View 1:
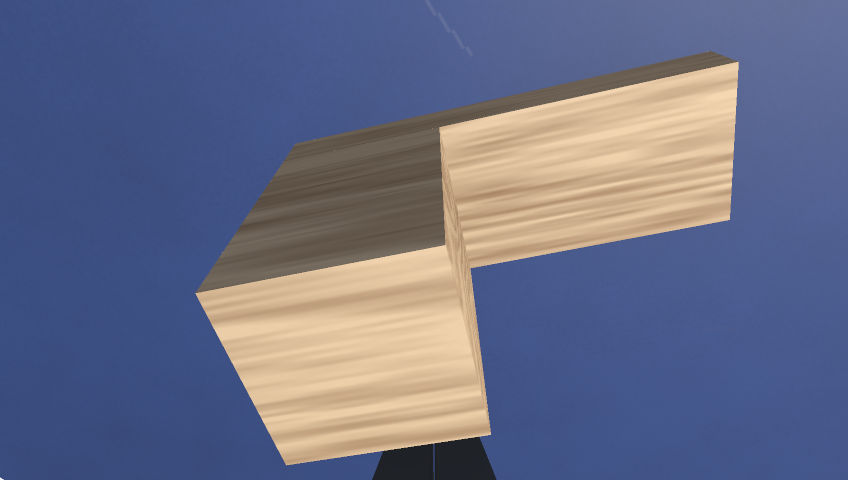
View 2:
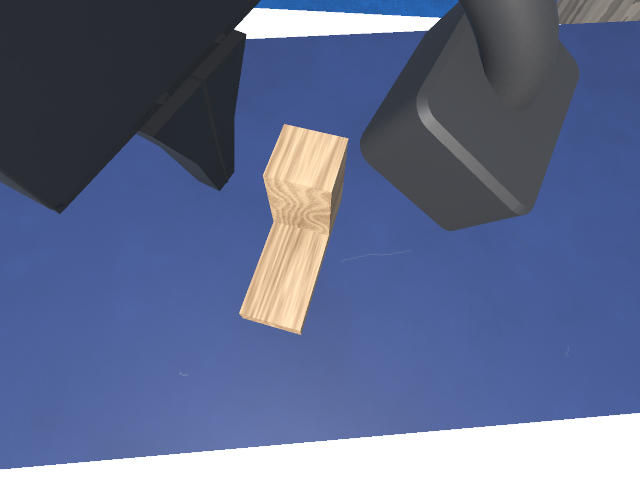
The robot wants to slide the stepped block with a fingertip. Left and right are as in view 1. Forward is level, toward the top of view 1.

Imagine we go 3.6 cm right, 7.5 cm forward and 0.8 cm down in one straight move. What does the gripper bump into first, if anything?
The stepped block
